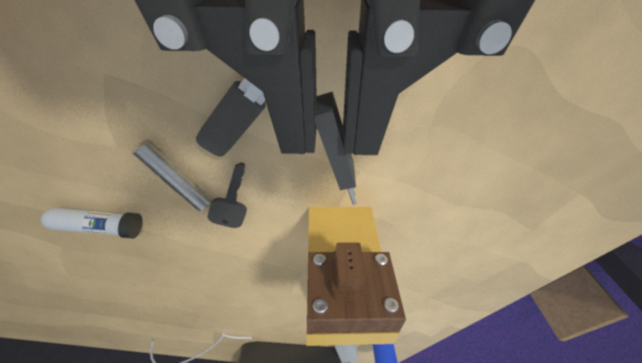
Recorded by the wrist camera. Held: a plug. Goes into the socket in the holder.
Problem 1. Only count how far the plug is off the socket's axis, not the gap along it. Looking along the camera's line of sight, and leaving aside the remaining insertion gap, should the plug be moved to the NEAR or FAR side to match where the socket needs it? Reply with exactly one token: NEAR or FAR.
FAR
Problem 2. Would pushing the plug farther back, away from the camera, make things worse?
No
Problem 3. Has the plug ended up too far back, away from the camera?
No
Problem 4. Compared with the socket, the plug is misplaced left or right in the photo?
Left
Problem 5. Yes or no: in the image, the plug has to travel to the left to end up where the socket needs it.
No
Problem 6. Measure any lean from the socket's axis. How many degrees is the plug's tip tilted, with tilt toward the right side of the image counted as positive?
19°
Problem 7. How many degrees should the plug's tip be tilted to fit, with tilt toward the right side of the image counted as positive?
-19°
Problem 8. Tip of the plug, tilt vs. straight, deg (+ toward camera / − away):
-4°
